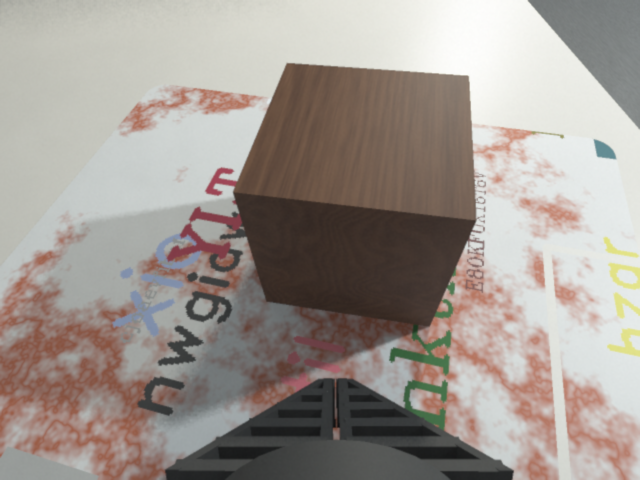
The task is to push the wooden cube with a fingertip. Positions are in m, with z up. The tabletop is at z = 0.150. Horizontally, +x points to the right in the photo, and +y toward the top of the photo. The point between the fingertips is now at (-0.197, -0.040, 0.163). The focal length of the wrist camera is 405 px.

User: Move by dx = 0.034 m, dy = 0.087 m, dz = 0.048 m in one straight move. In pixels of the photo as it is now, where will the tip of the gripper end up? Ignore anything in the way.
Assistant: (426, 88)

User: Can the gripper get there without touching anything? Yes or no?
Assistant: No

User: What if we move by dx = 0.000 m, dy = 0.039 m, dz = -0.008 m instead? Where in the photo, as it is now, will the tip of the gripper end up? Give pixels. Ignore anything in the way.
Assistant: (333, 288)

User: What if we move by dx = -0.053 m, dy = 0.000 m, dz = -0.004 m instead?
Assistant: (177, 389)
